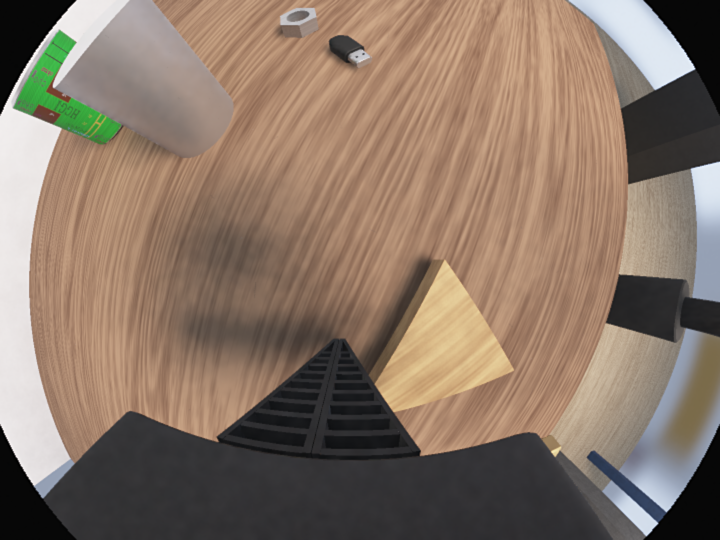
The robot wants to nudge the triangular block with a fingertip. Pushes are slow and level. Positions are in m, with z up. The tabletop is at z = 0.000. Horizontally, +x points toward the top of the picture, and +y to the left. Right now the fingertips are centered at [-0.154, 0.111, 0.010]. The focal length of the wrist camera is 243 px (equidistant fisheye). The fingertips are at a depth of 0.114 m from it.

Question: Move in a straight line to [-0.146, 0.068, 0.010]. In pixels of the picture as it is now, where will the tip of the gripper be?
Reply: [428, 329]

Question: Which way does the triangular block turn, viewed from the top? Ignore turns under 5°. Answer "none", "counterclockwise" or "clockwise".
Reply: clockwise

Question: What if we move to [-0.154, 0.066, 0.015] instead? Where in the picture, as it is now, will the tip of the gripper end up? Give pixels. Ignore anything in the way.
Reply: [434, 347]

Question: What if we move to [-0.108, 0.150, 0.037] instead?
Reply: [234, 250]

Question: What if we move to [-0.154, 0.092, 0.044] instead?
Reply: [387, 379]

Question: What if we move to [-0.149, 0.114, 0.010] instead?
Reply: [333, 336]
